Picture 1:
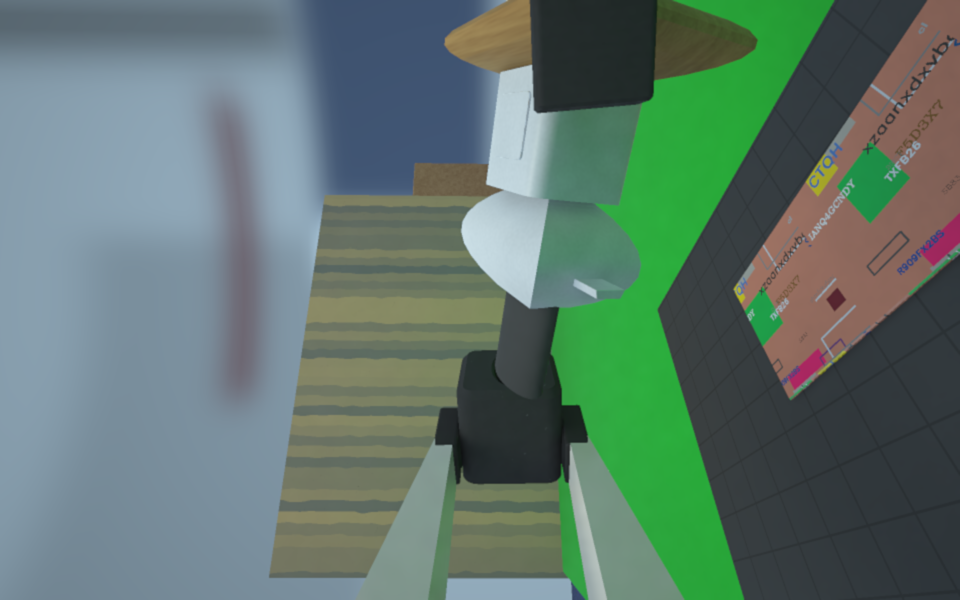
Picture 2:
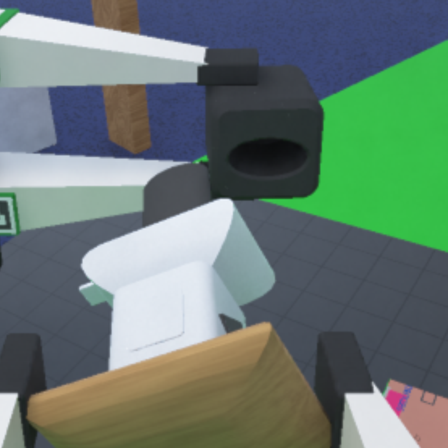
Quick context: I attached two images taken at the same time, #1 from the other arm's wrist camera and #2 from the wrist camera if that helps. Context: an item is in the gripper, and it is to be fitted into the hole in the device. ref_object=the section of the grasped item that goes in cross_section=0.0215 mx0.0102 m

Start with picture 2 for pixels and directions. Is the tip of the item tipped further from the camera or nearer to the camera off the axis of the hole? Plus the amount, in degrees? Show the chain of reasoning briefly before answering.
If it were straight, the item would be seen about 27° from end-on
It's seen about 38° from end-on
Its rear end leans 38 - 27 = 11° further from the camera, so its tip points nearer to the camera
Final answer: 11° nearer
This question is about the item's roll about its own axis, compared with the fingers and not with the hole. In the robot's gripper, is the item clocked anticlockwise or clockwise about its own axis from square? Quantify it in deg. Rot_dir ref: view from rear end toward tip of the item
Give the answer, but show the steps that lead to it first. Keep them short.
Across its tip, its midline runs from [146, 191] to [205, 167]
Square in the fingers, that would run from [142, 180] to [208, 178]
So it's rolled about 25° anticlockwise
Final answer: 25° anticlockwise
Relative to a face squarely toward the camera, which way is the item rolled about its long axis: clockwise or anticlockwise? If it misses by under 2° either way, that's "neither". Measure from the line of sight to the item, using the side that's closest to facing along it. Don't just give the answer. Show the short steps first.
Across its tip, its midline runs from [146, 191] to [205, 167]
Square to the camera, that would run from [142, 180] to [208, 178]
So it's rolled about 25° anticlockwise
Final answer: Anticlockwise
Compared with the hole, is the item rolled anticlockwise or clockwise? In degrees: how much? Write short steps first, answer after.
Across its tip, its midline runs from [146, 191] to [205, 167]
Matched to the hole, that would run from [142, 180] to [208, 178]
So it's rolled about 25° anticlockwise
Final answer: 25° anticlockwise
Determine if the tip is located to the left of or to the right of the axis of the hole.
Left
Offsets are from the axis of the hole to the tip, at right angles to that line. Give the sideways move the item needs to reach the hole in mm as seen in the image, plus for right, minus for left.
+29.0 mm
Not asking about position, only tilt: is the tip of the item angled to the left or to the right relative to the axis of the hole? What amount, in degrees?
1° right
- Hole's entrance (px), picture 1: [512, 367]
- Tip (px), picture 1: [517, 379]
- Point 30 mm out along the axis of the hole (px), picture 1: [510, 285]
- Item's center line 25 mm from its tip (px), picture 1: [531, 296]
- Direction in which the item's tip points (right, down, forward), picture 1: [-0.13, 0.94, 0.32]
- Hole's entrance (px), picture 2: [268, 159]
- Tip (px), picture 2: [175, 179]
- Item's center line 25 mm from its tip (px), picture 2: [177, 235]
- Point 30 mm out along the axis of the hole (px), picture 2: [282, 206]
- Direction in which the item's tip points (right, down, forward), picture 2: [0.04, -0.59, 0.81]
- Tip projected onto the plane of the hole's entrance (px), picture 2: [175, 163]
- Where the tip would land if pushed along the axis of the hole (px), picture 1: [518, 414]
